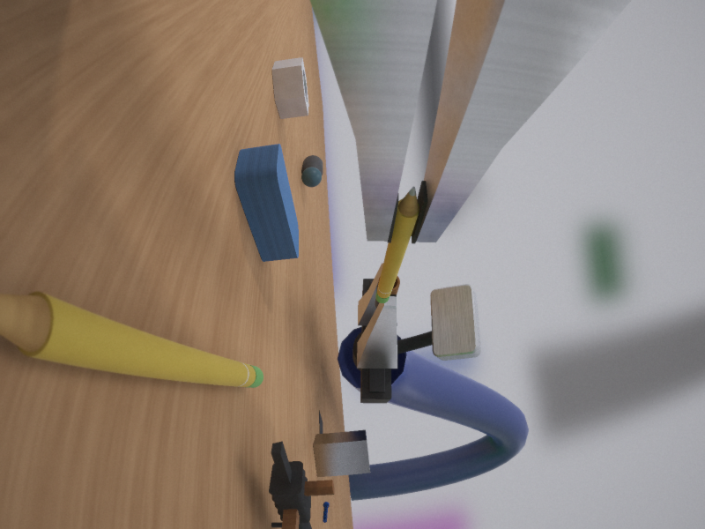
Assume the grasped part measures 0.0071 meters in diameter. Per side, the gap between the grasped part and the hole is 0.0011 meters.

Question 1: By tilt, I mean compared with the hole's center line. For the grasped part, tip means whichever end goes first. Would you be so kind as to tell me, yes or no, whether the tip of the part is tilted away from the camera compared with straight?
Yes

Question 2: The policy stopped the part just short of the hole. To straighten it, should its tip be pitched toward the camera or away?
Its tip should be pitched toward the camera.

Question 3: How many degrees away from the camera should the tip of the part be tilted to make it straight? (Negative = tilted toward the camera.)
-3°

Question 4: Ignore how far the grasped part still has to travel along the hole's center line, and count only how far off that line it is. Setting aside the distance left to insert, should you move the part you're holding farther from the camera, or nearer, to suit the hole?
Farther

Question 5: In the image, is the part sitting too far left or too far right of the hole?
Left
